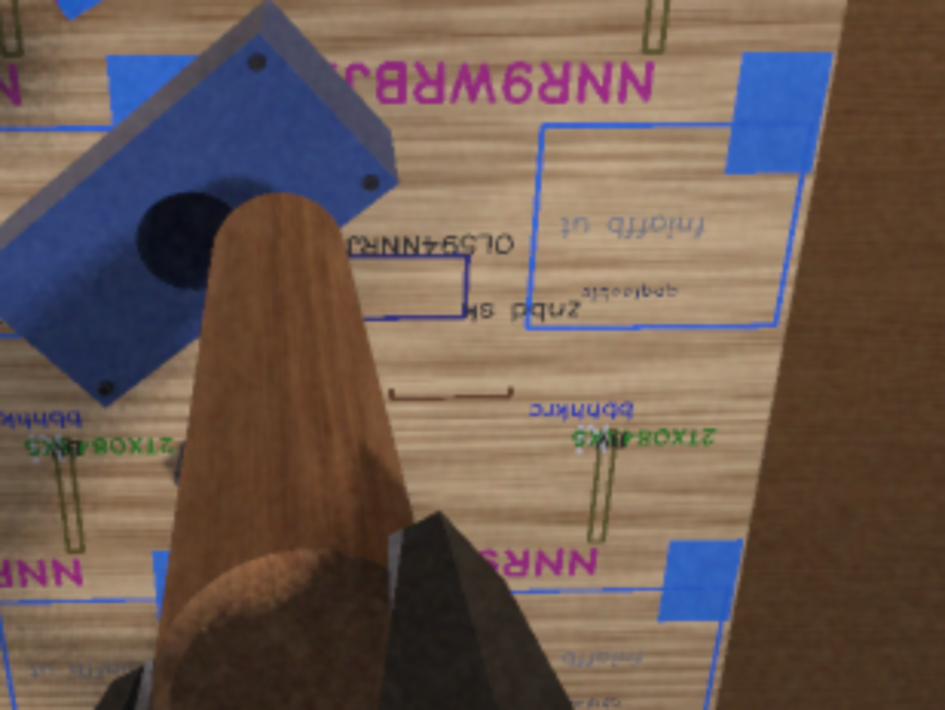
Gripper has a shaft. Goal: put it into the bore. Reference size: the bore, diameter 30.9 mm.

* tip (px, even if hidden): [279, 253]
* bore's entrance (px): [192, 241]
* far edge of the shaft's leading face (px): [268, 306]
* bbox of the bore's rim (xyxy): [136, 191, 248, 289]
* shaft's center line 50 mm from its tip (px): [284, 359]
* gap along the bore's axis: 38.9 mm
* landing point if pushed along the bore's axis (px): [287, 177]
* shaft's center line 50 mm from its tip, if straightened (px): [262, 402]

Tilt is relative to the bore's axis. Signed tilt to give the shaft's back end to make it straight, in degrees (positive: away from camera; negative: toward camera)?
+10°

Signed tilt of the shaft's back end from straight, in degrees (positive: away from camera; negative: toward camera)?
-10°

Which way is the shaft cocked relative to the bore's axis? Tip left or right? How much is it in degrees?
left, 2°

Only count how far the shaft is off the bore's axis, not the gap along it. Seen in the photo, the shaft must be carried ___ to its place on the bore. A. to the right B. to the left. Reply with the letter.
B

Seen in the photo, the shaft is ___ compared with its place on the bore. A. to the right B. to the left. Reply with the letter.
A

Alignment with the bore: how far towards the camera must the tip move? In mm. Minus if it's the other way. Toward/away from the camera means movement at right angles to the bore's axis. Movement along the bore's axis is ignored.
-24.8
